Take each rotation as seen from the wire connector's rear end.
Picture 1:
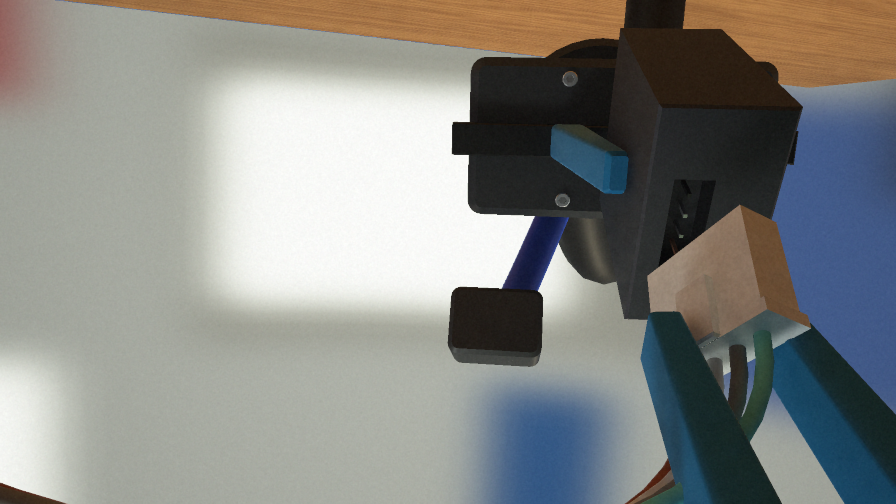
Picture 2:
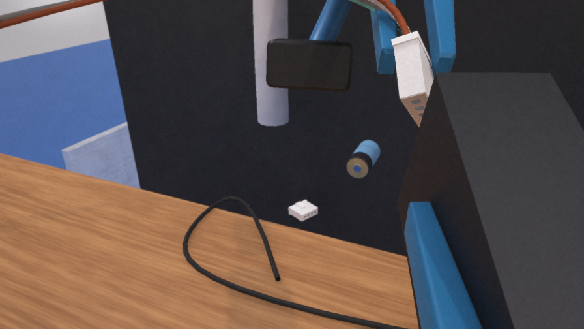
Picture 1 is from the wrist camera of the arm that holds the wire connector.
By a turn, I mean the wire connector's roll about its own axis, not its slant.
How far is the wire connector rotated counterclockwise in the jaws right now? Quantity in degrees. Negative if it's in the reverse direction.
-26
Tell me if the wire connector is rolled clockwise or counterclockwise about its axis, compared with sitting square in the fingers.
Clockwise
